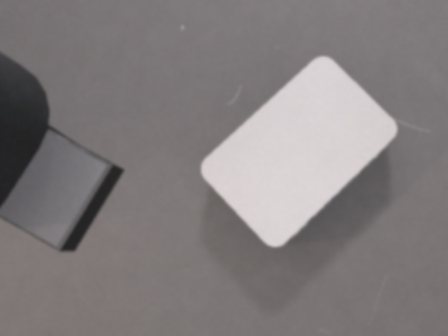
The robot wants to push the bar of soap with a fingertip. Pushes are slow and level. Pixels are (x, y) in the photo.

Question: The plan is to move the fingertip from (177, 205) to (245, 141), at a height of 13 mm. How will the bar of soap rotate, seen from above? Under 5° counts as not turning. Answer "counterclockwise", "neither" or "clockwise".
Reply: clockwise
